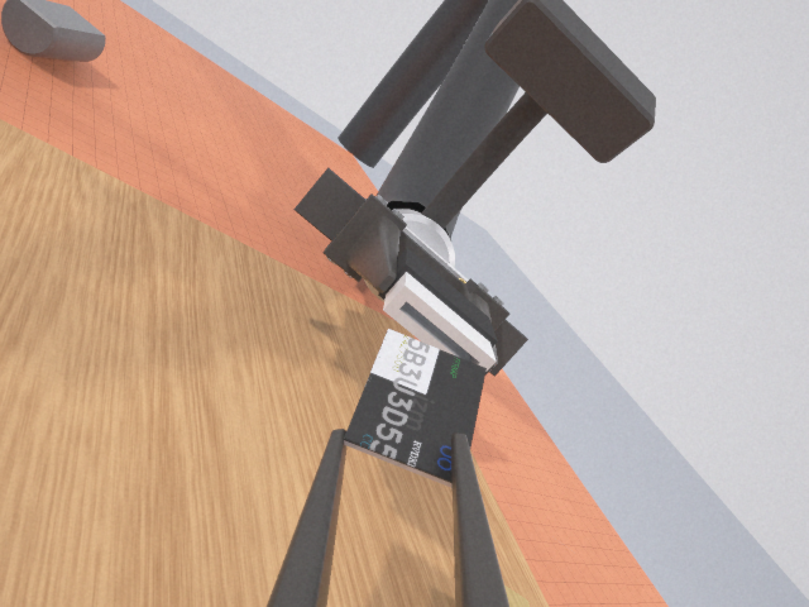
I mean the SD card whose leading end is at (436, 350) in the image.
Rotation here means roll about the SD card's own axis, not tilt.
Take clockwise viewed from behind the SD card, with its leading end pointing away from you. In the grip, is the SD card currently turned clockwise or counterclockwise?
Clockwise
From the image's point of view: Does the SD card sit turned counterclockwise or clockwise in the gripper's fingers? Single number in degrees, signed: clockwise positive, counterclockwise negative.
+17
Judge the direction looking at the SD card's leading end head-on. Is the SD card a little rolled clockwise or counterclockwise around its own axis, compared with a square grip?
Counterclockwise
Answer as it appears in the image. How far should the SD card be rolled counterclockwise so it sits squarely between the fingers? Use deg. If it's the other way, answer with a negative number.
+17
